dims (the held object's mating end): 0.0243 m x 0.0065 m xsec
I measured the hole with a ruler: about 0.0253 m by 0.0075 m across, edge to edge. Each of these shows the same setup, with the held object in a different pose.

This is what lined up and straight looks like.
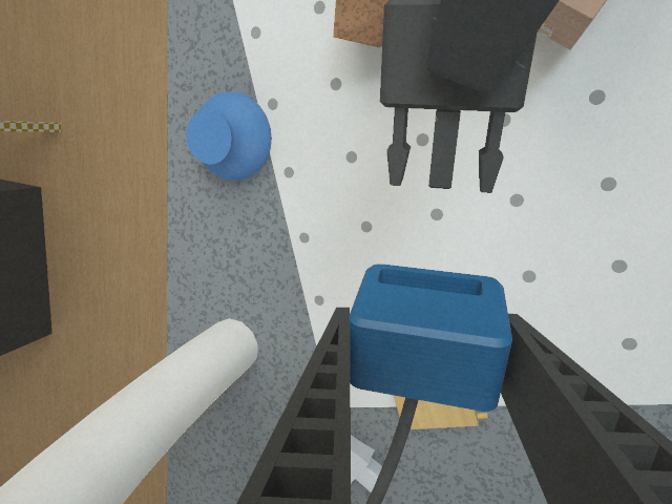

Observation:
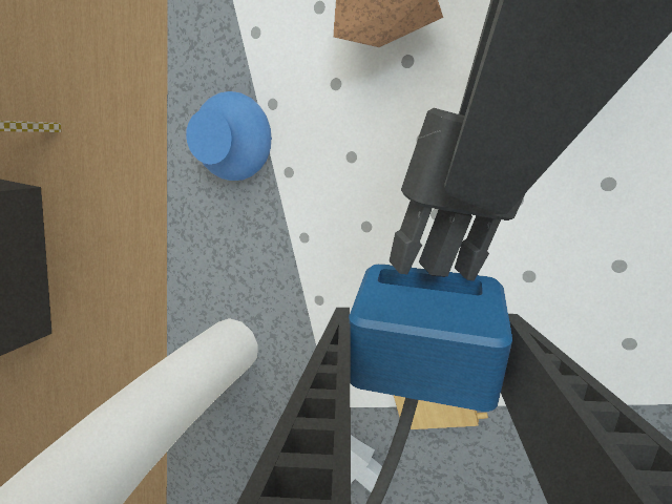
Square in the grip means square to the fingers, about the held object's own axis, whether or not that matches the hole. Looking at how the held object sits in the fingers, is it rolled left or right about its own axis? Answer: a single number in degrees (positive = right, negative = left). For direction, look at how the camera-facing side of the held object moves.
30.9

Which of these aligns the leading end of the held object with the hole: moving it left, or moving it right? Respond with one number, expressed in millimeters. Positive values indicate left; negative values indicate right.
0.4

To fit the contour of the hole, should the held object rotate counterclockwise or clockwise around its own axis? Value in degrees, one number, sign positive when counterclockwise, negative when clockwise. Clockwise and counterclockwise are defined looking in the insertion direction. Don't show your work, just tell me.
-31.7

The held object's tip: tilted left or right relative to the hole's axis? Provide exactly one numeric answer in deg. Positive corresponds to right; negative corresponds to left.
-13.7

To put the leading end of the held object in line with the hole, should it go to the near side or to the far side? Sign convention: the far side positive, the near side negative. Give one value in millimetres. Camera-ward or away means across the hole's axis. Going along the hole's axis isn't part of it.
0.0

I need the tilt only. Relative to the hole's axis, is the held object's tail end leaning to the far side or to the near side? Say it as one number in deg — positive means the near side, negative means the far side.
-7.0

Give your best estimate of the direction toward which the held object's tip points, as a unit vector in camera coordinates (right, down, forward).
[-0.26, 0.89, 0.38]

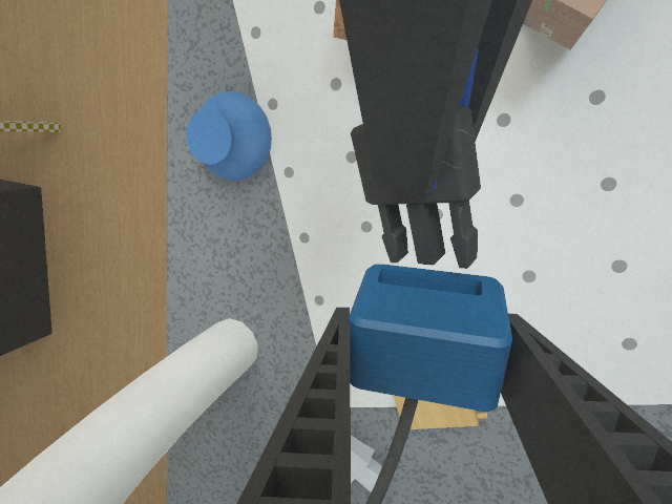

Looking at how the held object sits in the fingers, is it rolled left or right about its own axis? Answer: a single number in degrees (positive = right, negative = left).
1.2

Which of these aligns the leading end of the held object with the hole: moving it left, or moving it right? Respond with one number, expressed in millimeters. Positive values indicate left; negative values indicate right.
0.1

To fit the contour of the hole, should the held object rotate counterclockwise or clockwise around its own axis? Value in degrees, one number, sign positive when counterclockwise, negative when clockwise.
22.8

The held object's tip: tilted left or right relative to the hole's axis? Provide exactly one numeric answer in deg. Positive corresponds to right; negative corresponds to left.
14.8

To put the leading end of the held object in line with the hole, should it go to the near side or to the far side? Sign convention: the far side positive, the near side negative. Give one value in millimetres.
-6.0

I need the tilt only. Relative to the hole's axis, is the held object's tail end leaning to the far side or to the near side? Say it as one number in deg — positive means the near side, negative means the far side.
-1.3

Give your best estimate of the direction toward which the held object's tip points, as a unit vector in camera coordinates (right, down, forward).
[0.24, 0.90, 0.36]

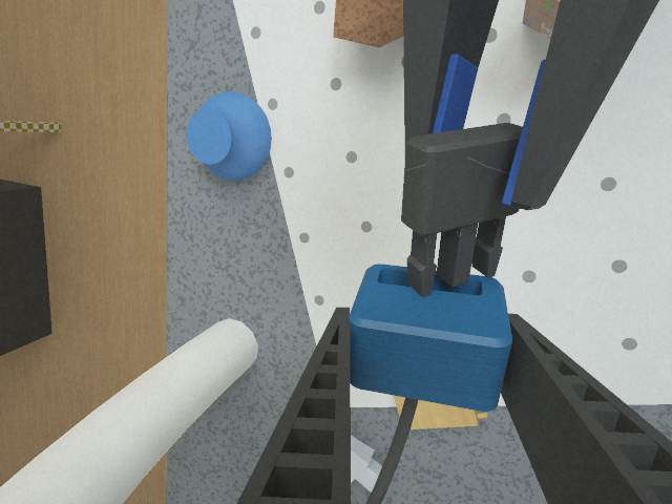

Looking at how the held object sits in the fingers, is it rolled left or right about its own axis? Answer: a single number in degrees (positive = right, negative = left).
-27.8

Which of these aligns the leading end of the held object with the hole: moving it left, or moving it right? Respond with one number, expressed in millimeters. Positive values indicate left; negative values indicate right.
5.4

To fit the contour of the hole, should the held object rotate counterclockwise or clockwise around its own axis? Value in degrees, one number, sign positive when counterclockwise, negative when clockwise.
-38.4

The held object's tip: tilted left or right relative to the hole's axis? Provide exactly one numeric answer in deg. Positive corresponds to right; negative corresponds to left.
0.0

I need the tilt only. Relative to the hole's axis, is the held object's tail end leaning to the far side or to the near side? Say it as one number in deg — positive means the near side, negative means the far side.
2.9

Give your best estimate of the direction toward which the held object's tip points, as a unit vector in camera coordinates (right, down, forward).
[0.02, 0.87, 0.49]

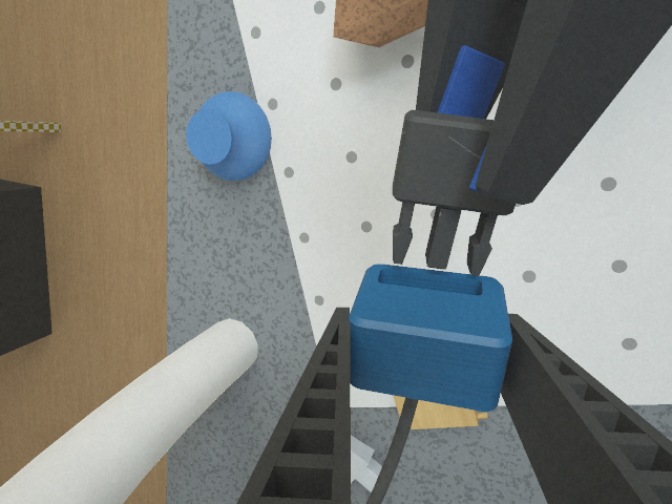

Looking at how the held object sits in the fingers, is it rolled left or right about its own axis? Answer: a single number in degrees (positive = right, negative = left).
-29.1

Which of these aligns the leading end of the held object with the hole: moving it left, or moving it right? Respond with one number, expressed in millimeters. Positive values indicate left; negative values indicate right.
0.9

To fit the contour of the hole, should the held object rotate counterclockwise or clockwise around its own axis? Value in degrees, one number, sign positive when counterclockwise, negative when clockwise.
-8.1

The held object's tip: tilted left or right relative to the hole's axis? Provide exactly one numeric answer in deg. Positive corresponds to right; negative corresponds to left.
-6.2

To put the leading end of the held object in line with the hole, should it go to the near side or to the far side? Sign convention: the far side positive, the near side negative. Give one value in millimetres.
-5.7

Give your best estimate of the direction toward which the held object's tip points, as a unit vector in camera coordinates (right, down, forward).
[-0.10, 0.88, 0.47]

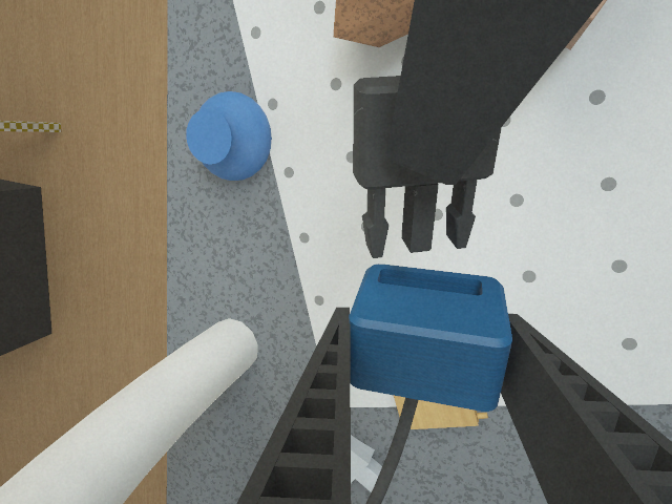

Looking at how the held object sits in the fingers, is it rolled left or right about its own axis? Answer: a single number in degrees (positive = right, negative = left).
29.7

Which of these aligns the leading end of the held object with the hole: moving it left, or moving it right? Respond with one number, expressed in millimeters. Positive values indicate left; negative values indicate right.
-4.0

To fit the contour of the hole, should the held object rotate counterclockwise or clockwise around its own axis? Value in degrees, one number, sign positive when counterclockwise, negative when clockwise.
-23.7

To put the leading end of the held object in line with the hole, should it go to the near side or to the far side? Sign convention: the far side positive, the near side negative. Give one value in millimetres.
5.8

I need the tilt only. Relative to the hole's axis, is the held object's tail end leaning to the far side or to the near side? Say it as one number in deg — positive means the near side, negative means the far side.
5.9

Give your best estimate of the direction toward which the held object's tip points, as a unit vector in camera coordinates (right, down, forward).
[0.02, 0.85, 0.53]
